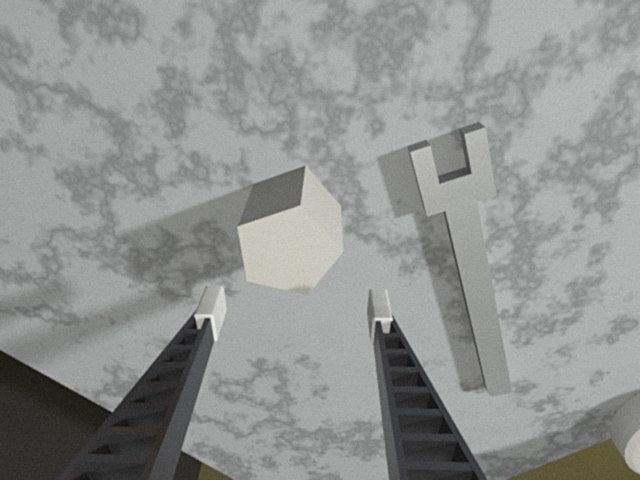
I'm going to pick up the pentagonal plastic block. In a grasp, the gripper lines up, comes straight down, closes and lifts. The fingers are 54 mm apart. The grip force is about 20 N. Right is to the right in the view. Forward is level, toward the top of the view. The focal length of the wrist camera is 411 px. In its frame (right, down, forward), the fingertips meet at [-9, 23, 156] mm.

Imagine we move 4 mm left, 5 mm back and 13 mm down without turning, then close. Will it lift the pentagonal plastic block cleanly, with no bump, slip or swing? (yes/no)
no

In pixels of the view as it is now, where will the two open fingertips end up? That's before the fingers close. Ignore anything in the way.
[223, 287] and [353, 289]

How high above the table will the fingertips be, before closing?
44 mm
